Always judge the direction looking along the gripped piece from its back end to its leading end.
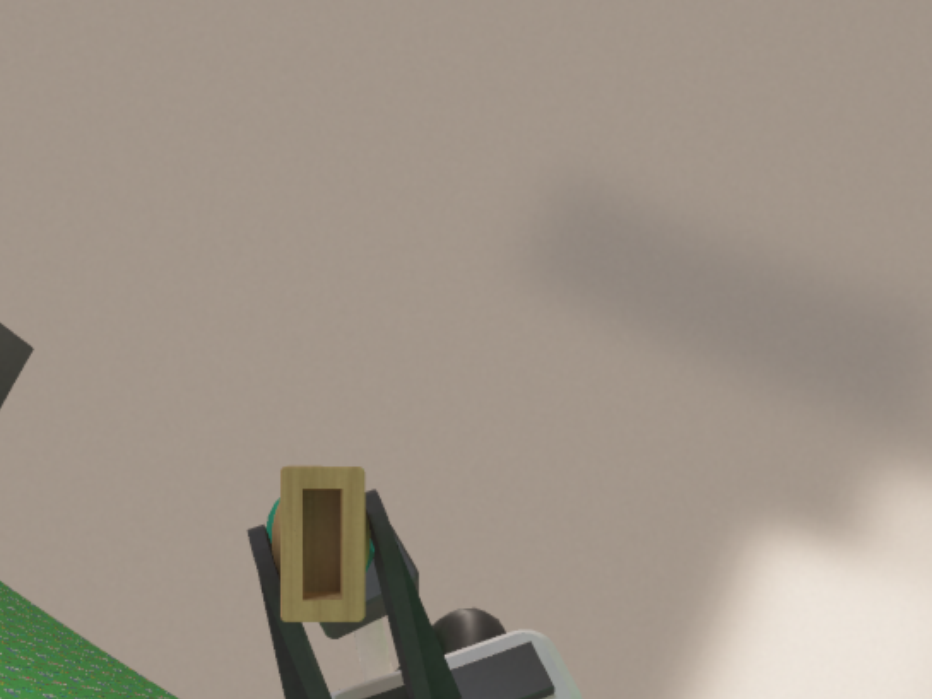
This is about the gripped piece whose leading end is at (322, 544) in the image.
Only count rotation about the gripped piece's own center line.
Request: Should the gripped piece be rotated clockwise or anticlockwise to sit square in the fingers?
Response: Clockwise
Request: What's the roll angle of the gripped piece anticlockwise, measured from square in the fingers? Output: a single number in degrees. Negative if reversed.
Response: 18
